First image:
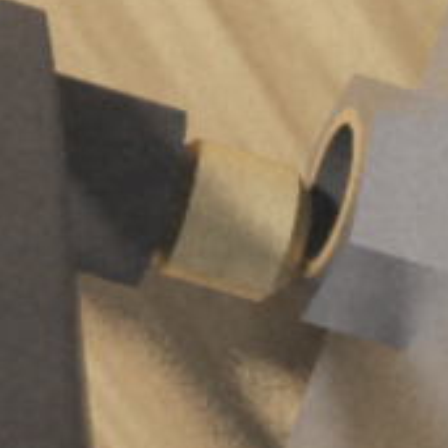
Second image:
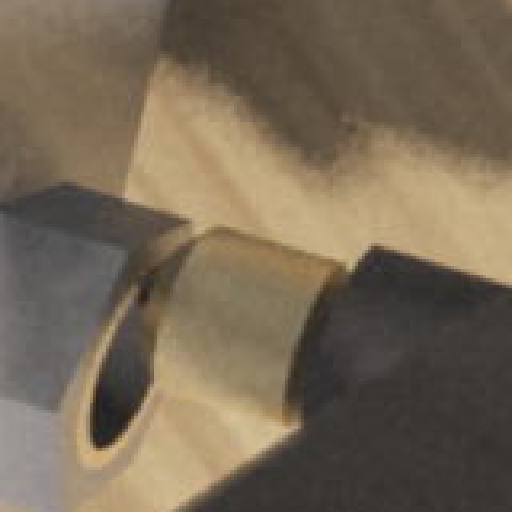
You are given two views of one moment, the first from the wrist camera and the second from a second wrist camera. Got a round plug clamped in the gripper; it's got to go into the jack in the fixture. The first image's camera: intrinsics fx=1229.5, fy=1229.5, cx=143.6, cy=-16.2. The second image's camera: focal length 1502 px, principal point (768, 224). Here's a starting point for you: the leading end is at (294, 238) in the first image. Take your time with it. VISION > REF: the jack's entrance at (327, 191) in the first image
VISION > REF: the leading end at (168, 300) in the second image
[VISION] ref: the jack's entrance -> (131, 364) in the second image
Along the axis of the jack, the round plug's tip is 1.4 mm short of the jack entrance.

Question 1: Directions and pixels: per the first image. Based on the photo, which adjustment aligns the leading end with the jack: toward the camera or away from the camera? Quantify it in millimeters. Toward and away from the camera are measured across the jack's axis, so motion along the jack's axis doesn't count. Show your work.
The first image: leading end at (294, 238), jack at (327, 191)
The second image: leading end at (168, 300), jack at (131, 364)
Let g be the gap along the axis, d the offset away from the first image's camera, and s the offset downward in the first image
s ≈ 5.3 mm
In the first image it looks 1.9 mm out along the axis: 0.97 g + 0.25 d - 0.01 s = 1.9
In the second image it looks -5.5 mm across the axis (down is positive): -0.65 d - 0.76 s = -5.5
Solving: g = 1.4 mm, d = 2.3 mm
Answer: toward, 2.3 mm
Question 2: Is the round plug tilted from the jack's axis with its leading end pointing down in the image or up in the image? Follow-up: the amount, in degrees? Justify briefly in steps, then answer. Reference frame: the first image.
Leading end at (294, 238)
20 mm back along its center line: (101, 180)
If it were straight, that would be at (101, 180)
The difference has a component of 0.1 px down in the image
At about 10.36 px/mm, that's 0.1 / 10.36 = 0.0 mm
Its tail end leans asin(0.0 / 20) = 0° that way
Answer: 0°
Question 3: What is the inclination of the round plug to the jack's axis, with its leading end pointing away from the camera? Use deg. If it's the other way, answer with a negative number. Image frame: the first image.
0
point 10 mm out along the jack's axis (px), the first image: (230, 162)
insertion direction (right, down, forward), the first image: [0.95, 0.30, 0.06]
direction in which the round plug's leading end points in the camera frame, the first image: [0.95, 0.29, 0.06]
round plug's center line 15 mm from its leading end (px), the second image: (353, 355)
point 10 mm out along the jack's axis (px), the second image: (255, 401)
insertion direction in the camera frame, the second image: [-0.95, -0.30, -0.05]
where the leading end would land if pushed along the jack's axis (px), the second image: (151, 295)
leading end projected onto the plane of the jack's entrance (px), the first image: (308, 242)
